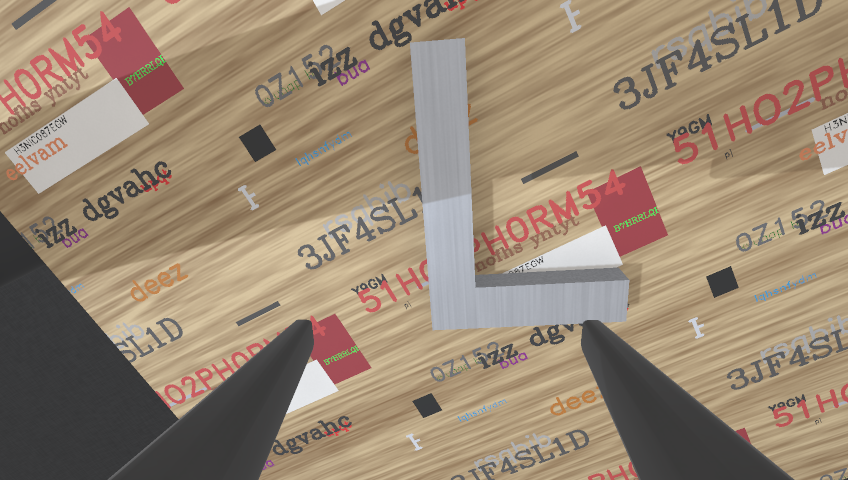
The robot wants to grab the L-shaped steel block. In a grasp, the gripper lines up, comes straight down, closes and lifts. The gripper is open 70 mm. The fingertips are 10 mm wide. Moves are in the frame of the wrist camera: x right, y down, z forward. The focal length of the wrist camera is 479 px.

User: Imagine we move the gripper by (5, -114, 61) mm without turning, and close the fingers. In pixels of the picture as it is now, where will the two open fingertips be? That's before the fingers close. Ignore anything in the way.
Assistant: (360, 11) and (541, 6)

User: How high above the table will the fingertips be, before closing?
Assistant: 9 mm

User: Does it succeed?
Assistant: No

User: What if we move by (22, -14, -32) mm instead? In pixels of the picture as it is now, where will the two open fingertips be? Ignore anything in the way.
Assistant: (387, 291) and (752, 290)

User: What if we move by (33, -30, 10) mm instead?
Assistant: (435, 221) and (687, 219)

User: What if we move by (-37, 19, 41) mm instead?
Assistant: (235, 363) and (435, 364)

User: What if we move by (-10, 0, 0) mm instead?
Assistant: (277, 333) and (544, 333)

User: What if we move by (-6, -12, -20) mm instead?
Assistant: (264, 294) and (582, 294)

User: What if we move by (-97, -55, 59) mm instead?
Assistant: (97, 162) and (275, 159)

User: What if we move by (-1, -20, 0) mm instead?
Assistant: (309, 258) and (578, 257)
